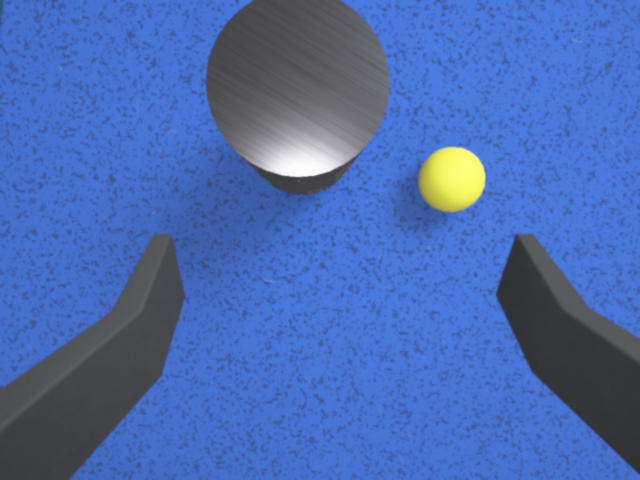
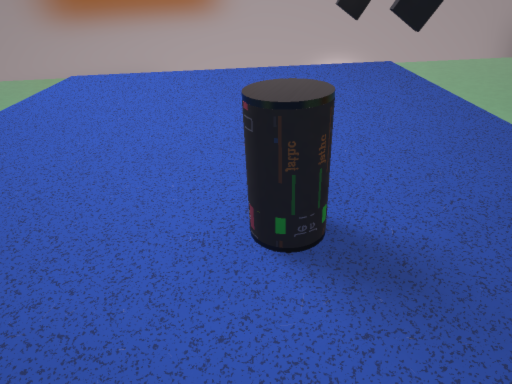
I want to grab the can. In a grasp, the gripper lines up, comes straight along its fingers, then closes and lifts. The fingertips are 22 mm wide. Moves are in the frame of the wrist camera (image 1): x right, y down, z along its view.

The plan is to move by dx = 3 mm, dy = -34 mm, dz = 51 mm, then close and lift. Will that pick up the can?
No.
